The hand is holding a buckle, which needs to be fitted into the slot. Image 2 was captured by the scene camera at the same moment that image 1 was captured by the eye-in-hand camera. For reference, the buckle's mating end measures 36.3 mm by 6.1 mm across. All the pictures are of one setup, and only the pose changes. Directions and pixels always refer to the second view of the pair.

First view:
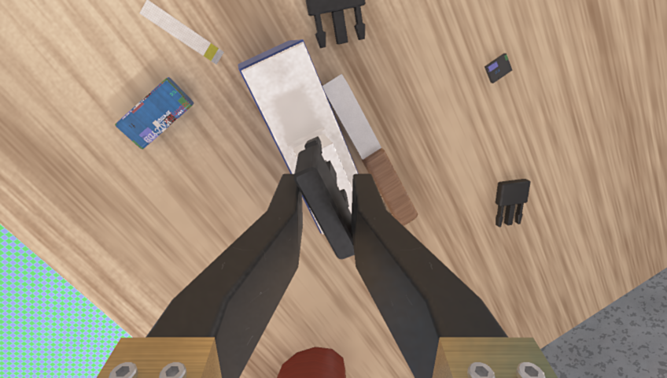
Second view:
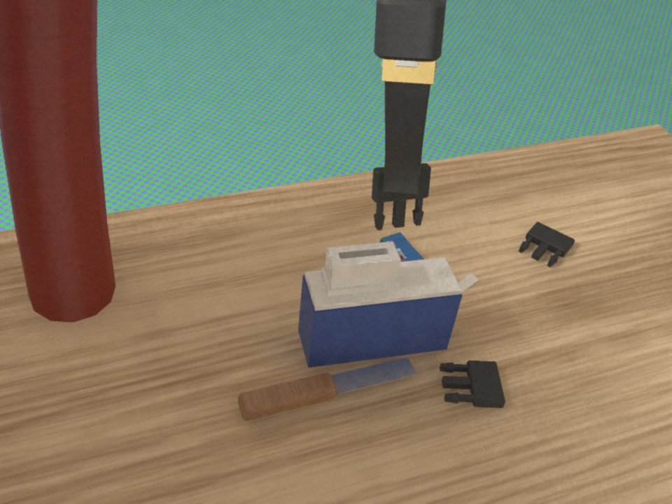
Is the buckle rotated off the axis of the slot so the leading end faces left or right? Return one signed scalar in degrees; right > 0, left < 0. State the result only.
+5

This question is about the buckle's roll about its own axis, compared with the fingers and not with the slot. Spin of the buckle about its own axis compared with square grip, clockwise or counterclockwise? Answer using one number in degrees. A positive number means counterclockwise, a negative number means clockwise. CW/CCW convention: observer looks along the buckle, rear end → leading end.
+25

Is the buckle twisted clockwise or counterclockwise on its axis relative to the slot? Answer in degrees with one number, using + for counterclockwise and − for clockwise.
+2

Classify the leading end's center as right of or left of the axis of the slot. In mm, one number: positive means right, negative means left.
+20.6

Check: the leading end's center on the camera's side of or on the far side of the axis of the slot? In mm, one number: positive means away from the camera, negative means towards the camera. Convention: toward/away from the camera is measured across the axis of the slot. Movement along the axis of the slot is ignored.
+8.6
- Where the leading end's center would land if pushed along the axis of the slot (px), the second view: (393, 250)

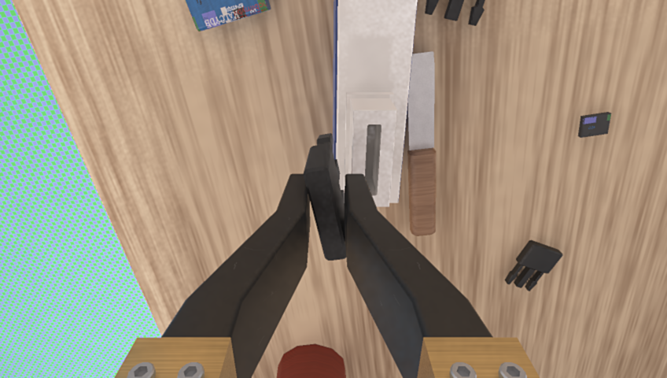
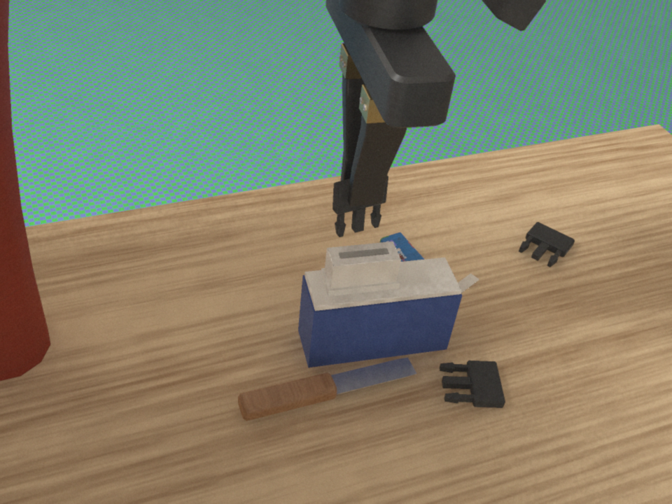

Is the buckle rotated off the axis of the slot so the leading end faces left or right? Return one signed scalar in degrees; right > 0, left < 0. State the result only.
+3

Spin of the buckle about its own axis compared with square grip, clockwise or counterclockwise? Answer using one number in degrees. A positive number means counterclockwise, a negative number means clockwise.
+12

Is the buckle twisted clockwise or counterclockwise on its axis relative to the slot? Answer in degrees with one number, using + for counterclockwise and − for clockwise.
+12

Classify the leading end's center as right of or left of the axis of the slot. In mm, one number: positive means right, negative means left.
-7.1

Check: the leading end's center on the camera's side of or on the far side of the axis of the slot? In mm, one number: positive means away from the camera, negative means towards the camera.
+18.0
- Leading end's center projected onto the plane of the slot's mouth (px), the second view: (356, 235)

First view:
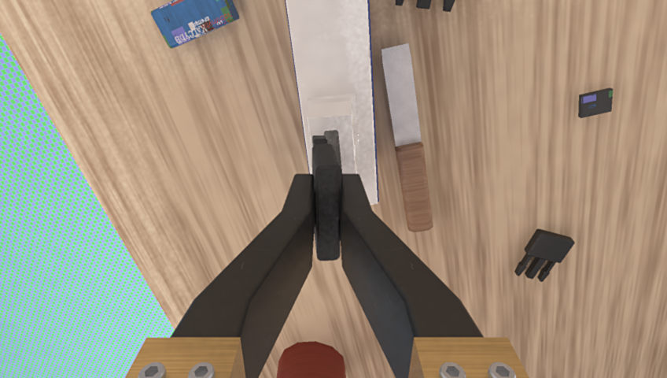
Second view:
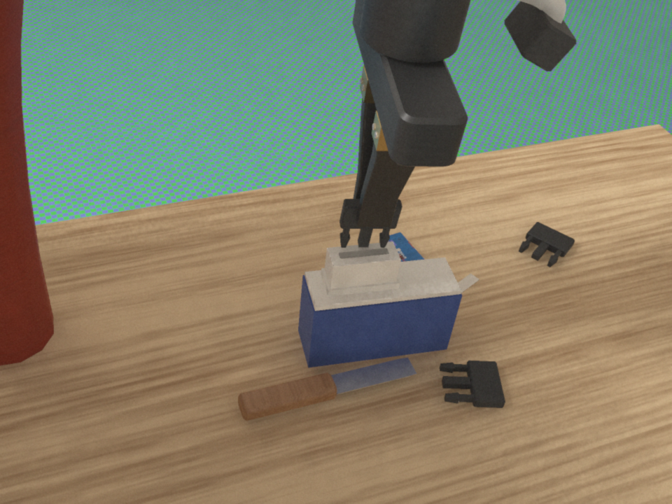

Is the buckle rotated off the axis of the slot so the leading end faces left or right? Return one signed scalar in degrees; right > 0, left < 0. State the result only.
-4

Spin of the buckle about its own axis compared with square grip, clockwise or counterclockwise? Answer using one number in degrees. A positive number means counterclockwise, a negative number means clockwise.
0

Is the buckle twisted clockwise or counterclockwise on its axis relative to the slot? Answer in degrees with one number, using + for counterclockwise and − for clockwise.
-6

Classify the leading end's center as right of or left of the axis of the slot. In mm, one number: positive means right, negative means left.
-1.8

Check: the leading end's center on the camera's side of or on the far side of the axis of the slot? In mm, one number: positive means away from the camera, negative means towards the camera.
+7.0
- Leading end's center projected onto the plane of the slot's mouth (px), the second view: (362, 246)
